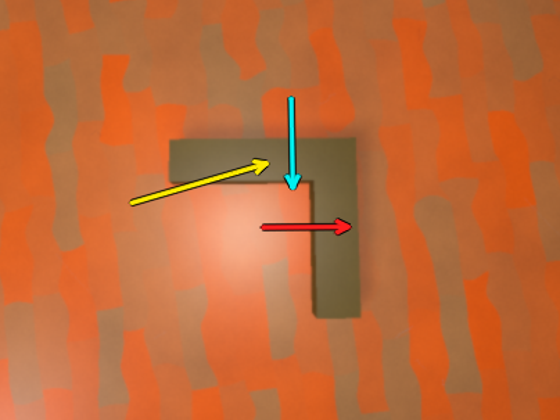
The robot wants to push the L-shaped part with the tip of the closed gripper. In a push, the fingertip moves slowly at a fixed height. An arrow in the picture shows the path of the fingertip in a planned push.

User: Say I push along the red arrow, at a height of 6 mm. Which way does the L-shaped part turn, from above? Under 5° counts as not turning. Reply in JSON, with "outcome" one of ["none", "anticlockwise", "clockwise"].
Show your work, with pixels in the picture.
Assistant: The push goes from (263, 227) to (348, 226).
In the picture, it goes mostly right.
The center of mass is at (291, 197).
The push's line passes below the center of mass.
Pushing right, below the center of mass, turns it counterclockwise.
Answer: {"outcome": "anticlockwise"}
